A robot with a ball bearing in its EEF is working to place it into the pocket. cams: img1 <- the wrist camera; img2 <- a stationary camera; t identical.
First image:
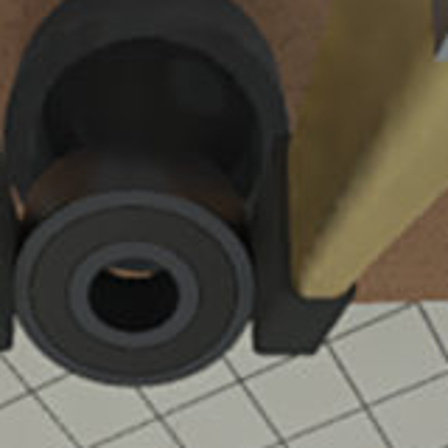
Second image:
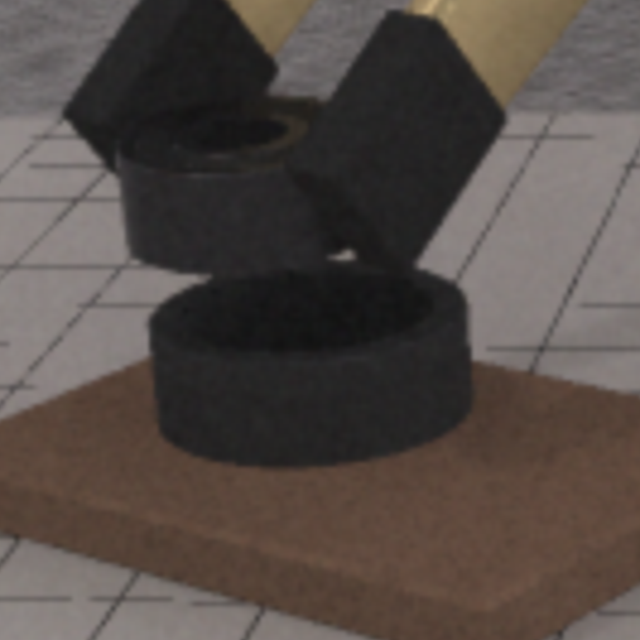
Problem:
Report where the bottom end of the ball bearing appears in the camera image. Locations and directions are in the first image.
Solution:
x=134, y=240

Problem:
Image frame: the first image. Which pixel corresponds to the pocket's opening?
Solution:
x=146, y=152

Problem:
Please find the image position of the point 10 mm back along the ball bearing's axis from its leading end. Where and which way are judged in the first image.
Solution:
x=133, y=281

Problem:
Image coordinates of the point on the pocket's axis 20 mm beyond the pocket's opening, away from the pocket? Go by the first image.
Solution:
x=144, y=220

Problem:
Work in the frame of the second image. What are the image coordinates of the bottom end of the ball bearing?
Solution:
x=251, y=231

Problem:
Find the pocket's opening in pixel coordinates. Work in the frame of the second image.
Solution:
x=307, y=309

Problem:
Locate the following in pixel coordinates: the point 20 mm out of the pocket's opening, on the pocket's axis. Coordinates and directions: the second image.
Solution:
x=295, y=163

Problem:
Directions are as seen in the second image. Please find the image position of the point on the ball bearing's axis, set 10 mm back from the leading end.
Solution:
x=243, y=158

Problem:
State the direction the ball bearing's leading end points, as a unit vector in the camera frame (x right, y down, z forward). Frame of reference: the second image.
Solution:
[0.07, 0.90, 0.44]

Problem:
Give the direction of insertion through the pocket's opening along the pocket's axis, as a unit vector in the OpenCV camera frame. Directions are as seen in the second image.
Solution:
[0.06, 0.91, 0.40]

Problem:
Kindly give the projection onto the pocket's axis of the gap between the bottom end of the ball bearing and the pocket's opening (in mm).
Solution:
12.5

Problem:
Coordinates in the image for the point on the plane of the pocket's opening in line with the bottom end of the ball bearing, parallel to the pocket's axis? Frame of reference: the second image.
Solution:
x=259, y=322

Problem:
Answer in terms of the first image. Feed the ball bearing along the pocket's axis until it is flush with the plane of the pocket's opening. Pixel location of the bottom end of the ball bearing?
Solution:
x=136, y=197

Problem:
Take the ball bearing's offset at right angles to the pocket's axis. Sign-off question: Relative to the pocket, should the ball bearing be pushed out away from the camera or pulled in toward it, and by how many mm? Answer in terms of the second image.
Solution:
Out away from the camera, 4.1 mm

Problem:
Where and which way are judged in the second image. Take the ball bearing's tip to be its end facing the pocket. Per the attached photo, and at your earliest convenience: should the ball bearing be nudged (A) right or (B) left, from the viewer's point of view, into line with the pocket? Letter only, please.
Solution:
A

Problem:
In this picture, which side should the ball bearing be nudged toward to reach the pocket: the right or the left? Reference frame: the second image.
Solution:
It should be nudged toward the right.

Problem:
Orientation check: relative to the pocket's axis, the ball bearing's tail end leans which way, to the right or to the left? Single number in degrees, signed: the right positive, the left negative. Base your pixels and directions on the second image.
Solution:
-1

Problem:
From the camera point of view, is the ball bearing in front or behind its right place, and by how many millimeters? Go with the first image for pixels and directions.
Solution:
Behind, 7.6 mm

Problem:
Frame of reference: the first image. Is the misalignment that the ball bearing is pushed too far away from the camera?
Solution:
Yes

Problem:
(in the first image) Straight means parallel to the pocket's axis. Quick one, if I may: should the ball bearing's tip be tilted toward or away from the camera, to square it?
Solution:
Away
